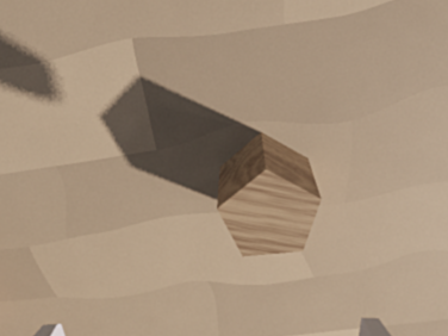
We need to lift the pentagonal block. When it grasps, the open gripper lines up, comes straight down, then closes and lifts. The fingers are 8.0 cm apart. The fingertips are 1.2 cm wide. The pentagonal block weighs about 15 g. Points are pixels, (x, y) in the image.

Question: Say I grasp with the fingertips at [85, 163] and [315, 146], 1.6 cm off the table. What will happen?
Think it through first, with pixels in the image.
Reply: Way in: clear.
The fingers overlap it by 1.7 cm from their tips.
They meet a corner or a slope.
That's too steep for friction to hold.
Answer: It slips out as the fingers close.
